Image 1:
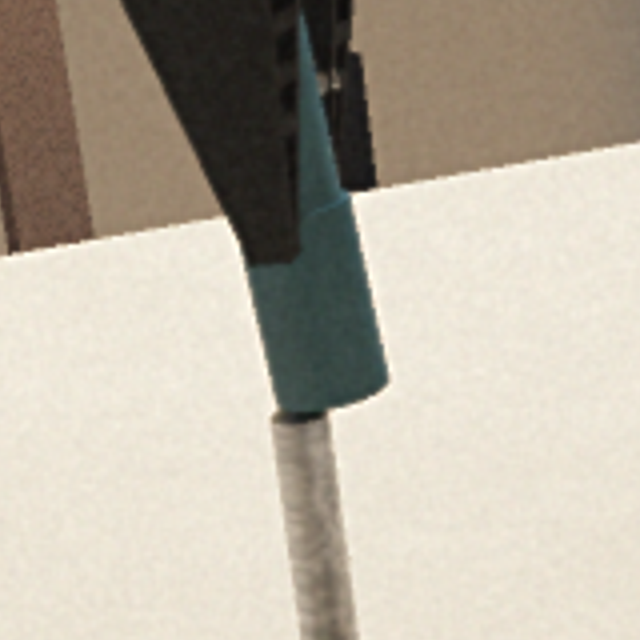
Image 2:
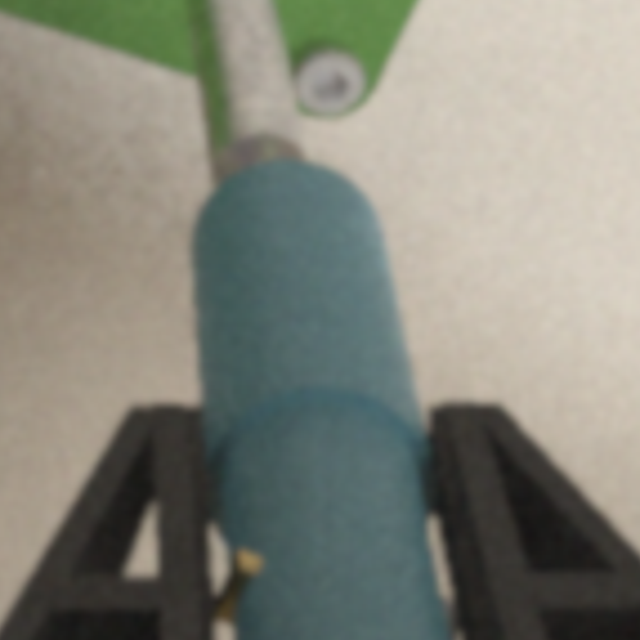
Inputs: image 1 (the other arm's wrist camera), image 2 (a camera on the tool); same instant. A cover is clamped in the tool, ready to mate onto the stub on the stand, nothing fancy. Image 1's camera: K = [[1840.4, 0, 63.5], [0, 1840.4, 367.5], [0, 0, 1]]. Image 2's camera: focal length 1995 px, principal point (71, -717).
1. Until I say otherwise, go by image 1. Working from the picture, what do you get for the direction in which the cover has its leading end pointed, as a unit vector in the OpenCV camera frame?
[0.24, 0.94, 0.25]
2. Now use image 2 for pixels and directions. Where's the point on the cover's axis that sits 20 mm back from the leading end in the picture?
(317, 472)
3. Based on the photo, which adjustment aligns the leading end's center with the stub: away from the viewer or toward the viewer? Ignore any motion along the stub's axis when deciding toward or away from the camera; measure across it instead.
toward
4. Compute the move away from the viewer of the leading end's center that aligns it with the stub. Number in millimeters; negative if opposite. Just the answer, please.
-3.9
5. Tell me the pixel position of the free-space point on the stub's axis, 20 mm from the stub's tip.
(306, 431)
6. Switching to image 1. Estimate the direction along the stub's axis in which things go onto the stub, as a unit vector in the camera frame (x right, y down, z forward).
[0.16, 0.96, 0.24]
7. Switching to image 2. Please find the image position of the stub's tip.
(263, 190)
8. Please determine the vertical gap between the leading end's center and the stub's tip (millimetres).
0.6
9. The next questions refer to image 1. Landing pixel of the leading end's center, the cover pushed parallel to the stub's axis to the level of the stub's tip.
(333, 398)
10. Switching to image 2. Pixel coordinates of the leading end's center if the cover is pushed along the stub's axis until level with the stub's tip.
(285, 238)
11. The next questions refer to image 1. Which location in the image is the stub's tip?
(297, 404)
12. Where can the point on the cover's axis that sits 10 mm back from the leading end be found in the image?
(313, 307)
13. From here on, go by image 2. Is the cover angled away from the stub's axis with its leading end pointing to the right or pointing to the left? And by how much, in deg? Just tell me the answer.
1.8° right
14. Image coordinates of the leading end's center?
(287, 245)
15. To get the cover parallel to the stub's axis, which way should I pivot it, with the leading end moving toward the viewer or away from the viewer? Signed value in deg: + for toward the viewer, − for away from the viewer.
4.6
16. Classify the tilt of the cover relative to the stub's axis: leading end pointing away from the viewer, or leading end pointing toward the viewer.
away
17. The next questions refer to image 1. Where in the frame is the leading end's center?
(332, 392)
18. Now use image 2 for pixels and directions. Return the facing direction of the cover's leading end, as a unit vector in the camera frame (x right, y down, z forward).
[0.02, -0.16, 0.99]
